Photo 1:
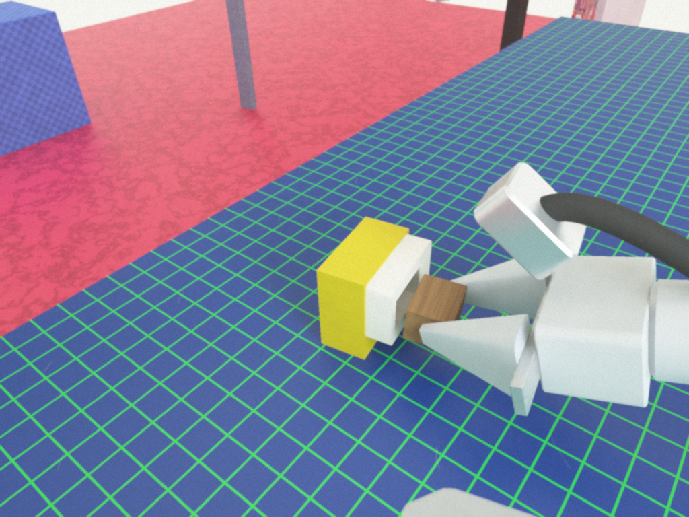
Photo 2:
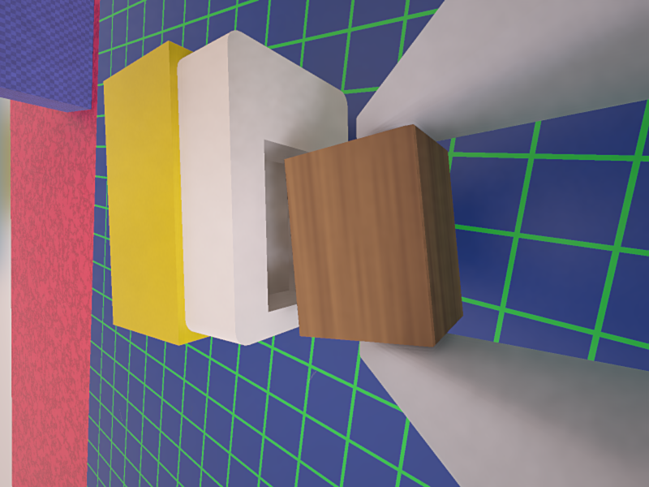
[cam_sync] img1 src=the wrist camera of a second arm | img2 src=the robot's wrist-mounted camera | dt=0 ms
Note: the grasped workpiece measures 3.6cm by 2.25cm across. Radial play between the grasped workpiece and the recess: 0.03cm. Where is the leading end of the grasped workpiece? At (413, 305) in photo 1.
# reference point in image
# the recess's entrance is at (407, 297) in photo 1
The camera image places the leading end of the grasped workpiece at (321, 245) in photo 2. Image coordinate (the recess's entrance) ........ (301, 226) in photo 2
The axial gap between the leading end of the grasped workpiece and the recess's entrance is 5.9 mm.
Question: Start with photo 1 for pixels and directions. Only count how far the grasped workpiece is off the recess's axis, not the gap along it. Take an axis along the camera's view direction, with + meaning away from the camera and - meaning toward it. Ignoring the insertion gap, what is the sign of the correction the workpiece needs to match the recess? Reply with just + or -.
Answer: +

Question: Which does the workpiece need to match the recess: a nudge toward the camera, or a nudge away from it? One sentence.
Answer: It needs a nudge away from the camera.

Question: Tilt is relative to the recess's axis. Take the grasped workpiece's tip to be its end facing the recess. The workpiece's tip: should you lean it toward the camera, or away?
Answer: away

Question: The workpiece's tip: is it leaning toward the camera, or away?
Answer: toward
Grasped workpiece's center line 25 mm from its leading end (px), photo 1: (453, 317)
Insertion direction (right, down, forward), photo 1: [-0.88, -0.27, 0.39]
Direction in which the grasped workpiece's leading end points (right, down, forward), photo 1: [-0.92, -0.26, 0.30]
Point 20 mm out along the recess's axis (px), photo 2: (375, 224)
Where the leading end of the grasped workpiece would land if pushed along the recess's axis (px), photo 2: (301, 244)
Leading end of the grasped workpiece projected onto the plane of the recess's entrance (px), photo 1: (404, 302)

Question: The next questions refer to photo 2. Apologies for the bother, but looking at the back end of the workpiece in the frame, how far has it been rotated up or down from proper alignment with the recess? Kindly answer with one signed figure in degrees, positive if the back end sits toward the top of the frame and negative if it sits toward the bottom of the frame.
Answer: +5°
